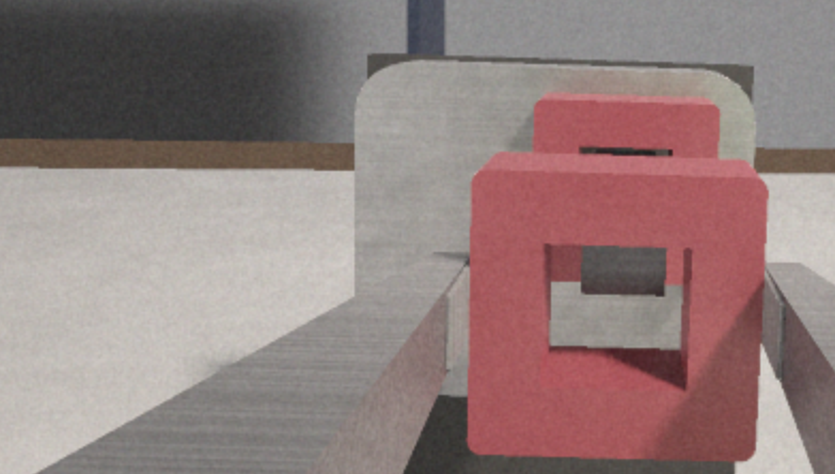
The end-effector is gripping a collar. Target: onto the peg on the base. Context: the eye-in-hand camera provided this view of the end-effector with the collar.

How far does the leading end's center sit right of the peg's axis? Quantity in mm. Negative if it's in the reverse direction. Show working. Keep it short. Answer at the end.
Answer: Leading end at (616, 283), peg at (624, 253)
Gap along the axis ≈ 8.0 mm
Pushed straight on, it lands at (617, 268)
Its miss has a component of 6.5 px left
Scale that way ≈ 5.96 px/mm
Offset = 6.5 / 5.96 = 1.1 mm
=> -1.1
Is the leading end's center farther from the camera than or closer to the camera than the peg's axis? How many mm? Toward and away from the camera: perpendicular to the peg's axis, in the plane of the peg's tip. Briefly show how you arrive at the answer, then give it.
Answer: Leading end at (616, 283), peg at (624, 253)
Gap along the axis ≈ 8.0 mm
Pushed straight on, it lands at (617, 268)
Its miss has a component of 14.7 px farther from the camera
Scale that way ≈ 5.82 px/mm
Offset = 14.7 / 5.82 = 2.5 mm
=> 2.5 mm farther
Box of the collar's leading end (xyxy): [484, 151, 752, 412]
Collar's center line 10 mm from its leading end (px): (616, 305)
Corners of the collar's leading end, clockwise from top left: (488, 151), (752, 159), (741, 412), (484, 405)
